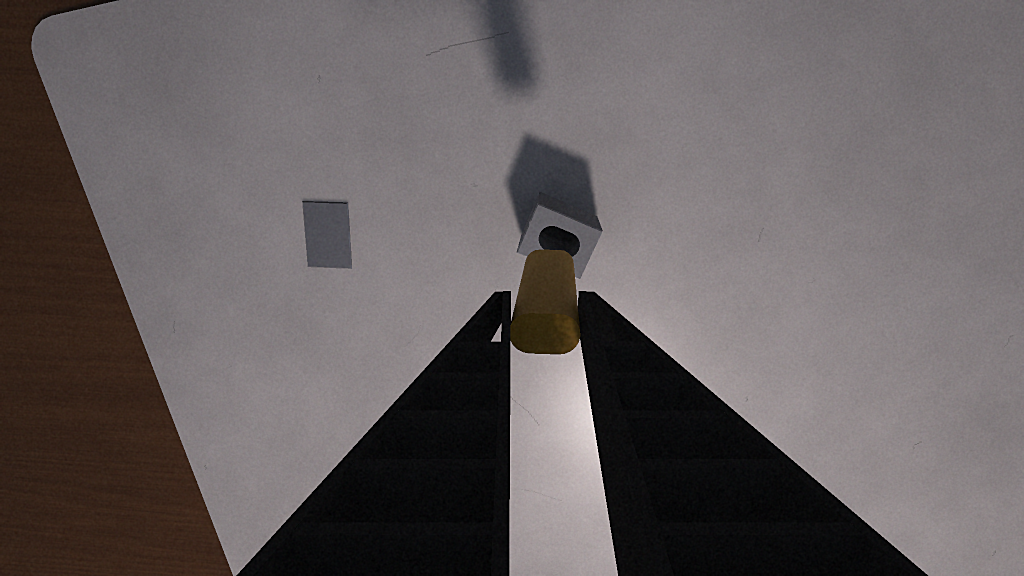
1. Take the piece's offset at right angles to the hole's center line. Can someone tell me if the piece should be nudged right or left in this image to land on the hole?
It should be nudged right.

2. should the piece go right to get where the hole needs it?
yes

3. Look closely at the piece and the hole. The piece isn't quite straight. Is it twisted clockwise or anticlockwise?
anticlockwise

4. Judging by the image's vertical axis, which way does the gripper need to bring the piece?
Down

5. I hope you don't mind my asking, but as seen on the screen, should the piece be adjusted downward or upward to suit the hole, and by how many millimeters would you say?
Downward, 1.6 mm
